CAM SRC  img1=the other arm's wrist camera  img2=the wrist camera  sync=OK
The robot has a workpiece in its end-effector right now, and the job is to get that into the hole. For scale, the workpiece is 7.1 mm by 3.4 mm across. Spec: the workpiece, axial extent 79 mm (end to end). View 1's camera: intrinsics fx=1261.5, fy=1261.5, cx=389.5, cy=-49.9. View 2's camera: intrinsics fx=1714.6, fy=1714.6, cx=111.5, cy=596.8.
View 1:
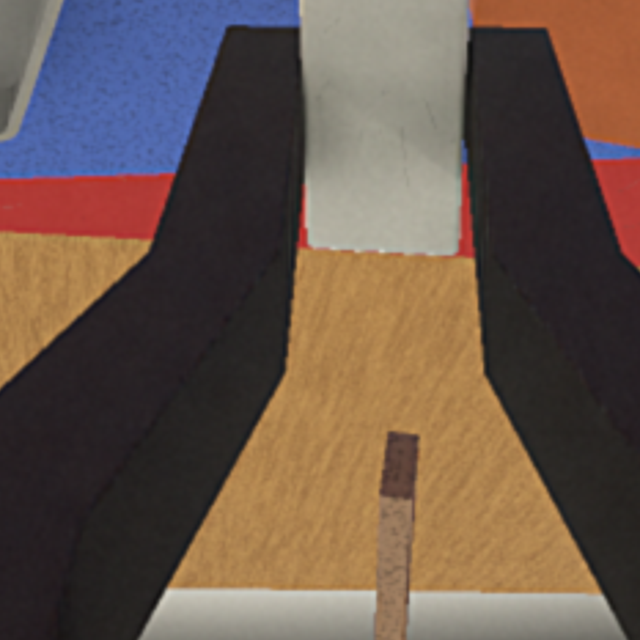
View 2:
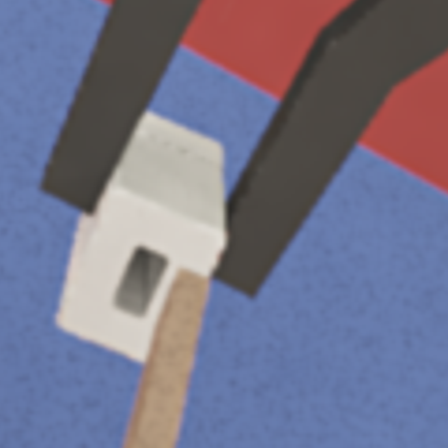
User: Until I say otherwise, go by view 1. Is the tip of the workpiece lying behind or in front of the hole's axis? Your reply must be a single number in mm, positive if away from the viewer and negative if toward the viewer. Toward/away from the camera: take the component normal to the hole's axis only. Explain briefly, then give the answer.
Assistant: View 1: tip at (399, 464), hole at (389, 192)
View 2: tip at (182, 302), hole at (139, 282)
Let g be the gap along the axis, d the offset away from view 1's camera, and s the offset to the right in view 1
s ≈ 1.3 mm
In view 1 it looks 27.1 mm out along the axis: 0.77 g - 0.63 d = 27.1
In view 2 it looks 1.5 mm out along the axis: 0.31 g + 0.89 d + 0.34 s = 1.5
Solving: g = 28.1 mm, d = -8.6 mm
=> -8.6
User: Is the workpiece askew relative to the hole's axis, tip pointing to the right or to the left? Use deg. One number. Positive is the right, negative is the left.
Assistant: 1
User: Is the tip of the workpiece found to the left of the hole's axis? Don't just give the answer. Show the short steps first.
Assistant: Tip at (399, 464), hole at (389, 192)
Gap along the axis ≈ 28.0 mm
Pushed straight in, it lands at (402, 253)
Its miss has a component of 14.2 px to the right
Scale that way ≈ 10.66 px/mm
Offset = 14.2 / 10.66 = 1.3 mm
=> No
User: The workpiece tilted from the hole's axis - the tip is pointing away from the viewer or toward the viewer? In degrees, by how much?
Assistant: Toward, 10°
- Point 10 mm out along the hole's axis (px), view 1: (388, 271)
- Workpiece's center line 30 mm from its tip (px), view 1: (393, 600)
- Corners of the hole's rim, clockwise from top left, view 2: (136, 242), (171, 257), (143, 321), (108, 306)
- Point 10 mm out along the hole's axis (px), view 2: (136, 311)
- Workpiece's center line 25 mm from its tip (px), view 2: (150, 438)
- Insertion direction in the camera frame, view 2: [0.05, -0.47, 0.88]
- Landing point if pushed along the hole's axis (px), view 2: (184, 221)
